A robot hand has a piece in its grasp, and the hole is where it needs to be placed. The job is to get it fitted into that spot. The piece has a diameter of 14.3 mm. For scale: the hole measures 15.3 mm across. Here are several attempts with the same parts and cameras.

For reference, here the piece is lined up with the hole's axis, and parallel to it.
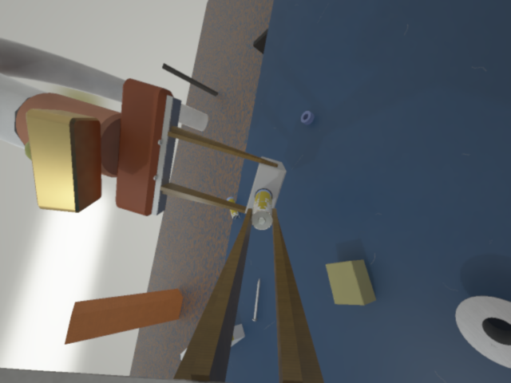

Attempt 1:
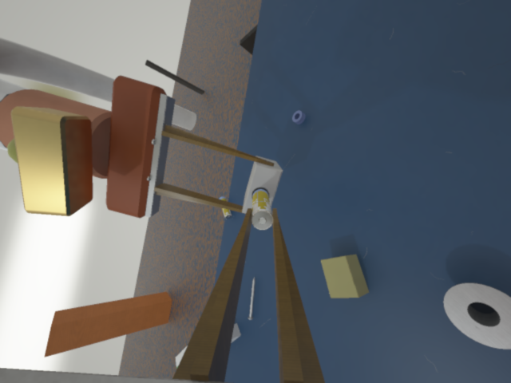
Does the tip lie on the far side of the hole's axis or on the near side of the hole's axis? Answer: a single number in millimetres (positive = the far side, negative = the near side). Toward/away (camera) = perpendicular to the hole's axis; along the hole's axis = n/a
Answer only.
0.4

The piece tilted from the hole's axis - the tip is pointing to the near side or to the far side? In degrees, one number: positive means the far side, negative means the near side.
0

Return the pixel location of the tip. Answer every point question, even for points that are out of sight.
(260, 196)

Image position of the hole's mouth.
(260, 195)

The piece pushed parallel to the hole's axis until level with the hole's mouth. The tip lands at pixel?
(260, 196)

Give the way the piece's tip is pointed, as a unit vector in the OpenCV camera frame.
[0.00, -0.29, 0.96]

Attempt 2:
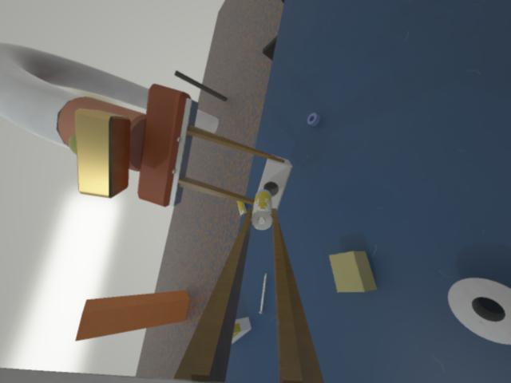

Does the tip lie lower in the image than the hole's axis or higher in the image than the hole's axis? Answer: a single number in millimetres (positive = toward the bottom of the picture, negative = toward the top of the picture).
2.4

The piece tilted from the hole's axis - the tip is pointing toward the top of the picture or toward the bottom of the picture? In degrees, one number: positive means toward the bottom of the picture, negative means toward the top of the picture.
-1

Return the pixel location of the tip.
(263, 196)

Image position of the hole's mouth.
(271, 189)

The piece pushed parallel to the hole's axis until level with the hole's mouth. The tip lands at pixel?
(264, 191)

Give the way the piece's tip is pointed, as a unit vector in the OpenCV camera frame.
[0.06, -0.28, 0.96]

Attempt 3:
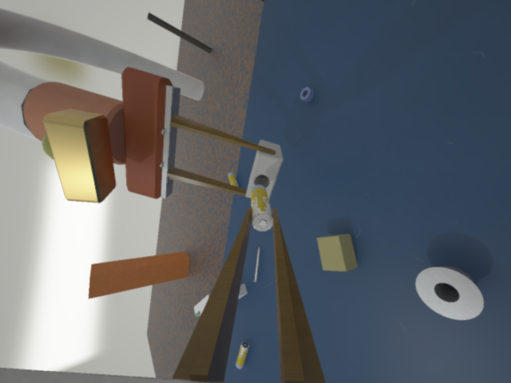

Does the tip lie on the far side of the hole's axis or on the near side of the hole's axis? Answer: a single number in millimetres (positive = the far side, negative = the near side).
0.5

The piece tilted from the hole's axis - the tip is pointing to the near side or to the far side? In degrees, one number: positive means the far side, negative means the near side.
3

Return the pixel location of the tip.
(258, 191)

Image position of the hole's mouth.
(262, 182)

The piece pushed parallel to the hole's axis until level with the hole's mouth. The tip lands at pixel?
(259, 182)

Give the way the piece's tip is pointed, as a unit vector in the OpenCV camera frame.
[-0.04, -0.40, 0.92]

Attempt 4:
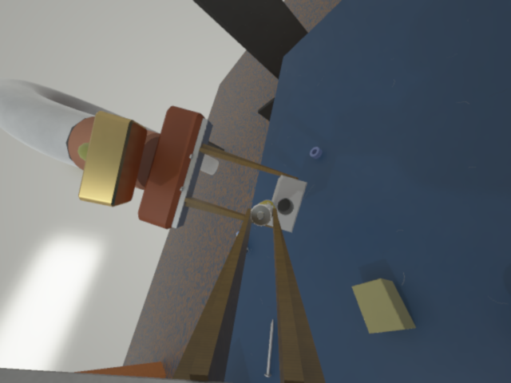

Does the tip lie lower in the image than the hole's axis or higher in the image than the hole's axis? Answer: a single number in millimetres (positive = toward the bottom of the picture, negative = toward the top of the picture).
0.2

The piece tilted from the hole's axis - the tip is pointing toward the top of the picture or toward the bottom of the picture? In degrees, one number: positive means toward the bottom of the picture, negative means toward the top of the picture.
0

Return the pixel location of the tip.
(267, 207)

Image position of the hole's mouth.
(285, 206)

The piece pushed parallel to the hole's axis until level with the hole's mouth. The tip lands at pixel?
(267, 206)

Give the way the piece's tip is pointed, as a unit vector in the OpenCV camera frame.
[0.16, -0.02, 0.99]

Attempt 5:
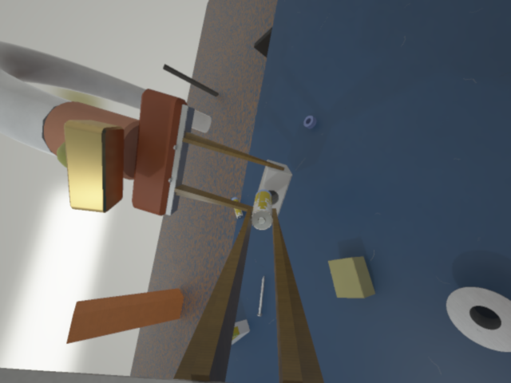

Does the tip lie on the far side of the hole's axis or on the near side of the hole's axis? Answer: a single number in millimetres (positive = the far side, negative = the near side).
-5.3

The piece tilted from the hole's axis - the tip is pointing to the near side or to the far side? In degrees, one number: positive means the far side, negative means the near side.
0

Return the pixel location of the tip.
(263, 196)

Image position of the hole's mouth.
(271, 197)

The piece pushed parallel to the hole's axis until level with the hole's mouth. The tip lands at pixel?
(263, 192)

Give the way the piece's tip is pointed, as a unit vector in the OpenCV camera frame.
[0.06, -0.28, 0.96]

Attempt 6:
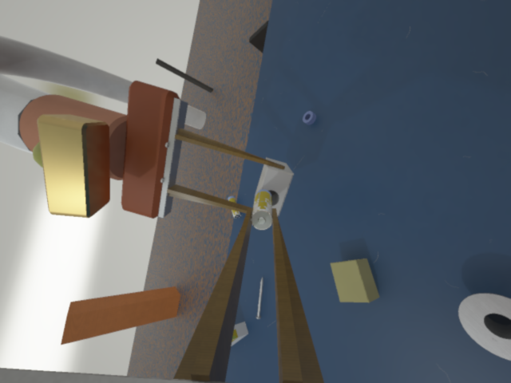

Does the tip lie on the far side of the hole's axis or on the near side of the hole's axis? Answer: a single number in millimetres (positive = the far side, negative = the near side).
-2.9

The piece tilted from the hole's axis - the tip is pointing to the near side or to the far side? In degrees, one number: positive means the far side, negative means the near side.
1

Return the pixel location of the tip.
(263, 196)

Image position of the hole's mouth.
(270, 198)

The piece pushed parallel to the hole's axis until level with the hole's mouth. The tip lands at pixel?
(263, 196)

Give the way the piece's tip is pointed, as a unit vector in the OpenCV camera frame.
[0.06, -0.28, 0.96]

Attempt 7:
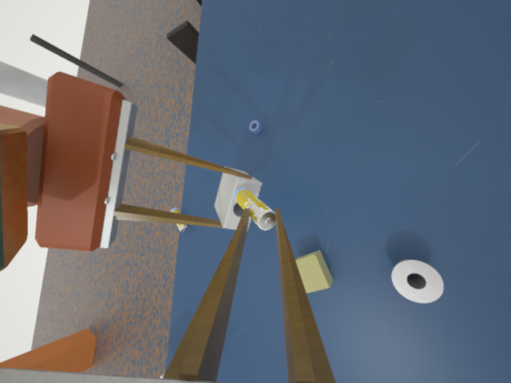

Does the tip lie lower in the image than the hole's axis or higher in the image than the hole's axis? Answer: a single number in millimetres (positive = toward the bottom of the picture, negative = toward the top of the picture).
-13.9

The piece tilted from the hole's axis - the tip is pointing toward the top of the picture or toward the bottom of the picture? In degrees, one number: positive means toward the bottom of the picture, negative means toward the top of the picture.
-4

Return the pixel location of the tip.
(241, 195)

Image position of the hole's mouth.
(241, 209)

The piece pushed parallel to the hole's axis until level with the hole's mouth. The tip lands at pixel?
(240, 194)

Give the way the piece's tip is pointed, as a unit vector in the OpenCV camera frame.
[-0.42, -0.33, 0.85]
